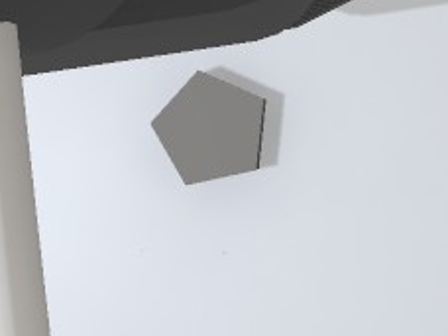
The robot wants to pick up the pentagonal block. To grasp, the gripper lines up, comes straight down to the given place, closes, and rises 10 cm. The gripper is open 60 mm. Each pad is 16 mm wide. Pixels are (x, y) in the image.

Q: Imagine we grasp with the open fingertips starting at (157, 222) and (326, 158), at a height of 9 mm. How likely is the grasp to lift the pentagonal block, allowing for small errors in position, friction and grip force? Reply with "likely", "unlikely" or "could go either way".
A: could go either way
